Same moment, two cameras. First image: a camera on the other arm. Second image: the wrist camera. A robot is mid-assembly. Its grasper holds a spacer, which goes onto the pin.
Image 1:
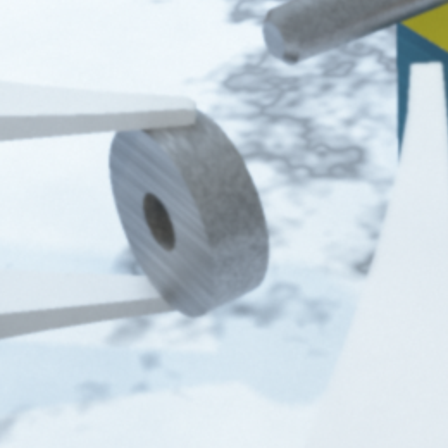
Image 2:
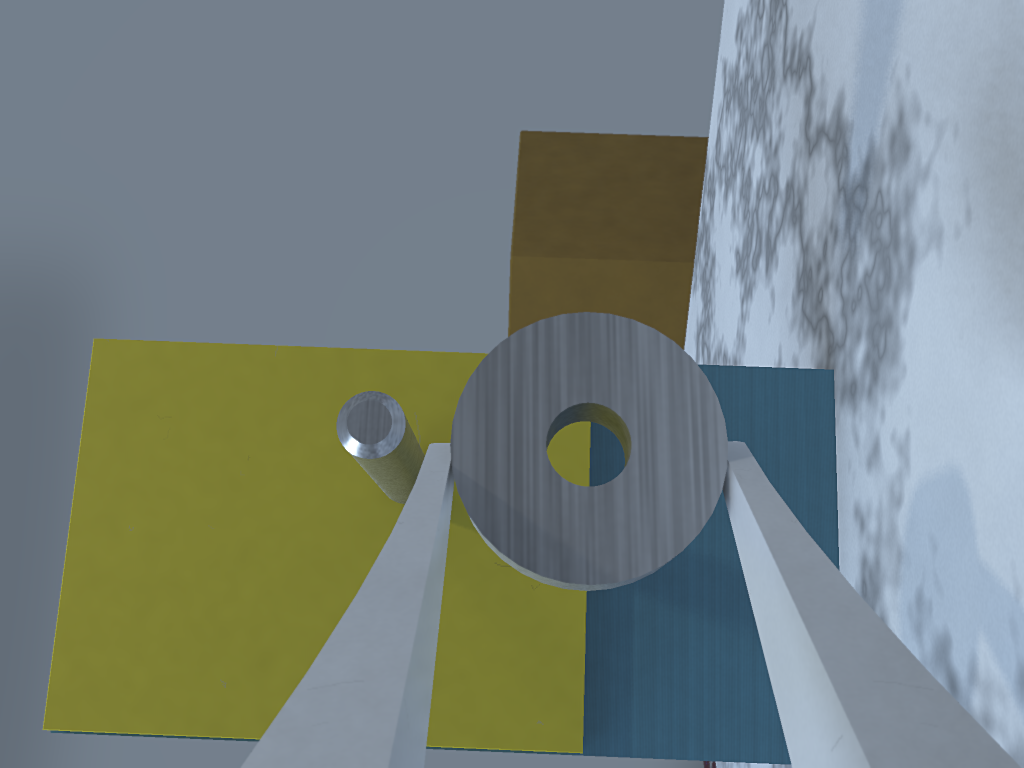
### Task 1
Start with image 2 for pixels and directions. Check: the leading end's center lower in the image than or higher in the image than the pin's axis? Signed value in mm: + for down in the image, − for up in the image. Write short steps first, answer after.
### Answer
Leading end at (585, 460), pin at (369, 422)
Gap along the axis ≈ 11.6 mm
Pushed straight on, it lands at (580, 471)
Its miss has a component of 49.4 px down in the image
Scale that way ≈ 6.12 px/mm
Offset = 49.4 / 6.12 = 8.1 mm
=> 8.1
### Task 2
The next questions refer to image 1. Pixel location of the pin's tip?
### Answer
(273, 40)
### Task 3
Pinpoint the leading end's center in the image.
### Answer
(213, 198)
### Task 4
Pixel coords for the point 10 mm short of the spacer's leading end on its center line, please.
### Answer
(169, 217)
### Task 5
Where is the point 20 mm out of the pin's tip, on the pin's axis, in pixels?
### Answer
(178, 76)
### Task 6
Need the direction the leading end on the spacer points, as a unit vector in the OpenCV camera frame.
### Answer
[0.79, -0.28, 0.55]
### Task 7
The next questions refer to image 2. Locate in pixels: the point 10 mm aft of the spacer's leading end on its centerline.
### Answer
(588, 447)
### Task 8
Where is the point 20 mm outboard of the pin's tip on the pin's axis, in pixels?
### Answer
(351, 396)
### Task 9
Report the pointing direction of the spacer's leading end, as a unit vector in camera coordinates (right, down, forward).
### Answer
[0.03, 0.25, 0.97]
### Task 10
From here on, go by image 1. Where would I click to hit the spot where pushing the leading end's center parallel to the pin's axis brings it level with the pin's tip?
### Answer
(263, 176)
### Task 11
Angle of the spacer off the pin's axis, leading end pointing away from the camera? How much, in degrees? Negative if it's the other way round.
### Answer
2
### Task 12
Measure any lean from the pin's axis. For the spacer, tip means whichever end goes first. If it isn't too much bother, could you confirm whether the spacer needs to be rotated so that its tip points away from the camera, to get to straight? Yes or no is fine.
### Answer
No
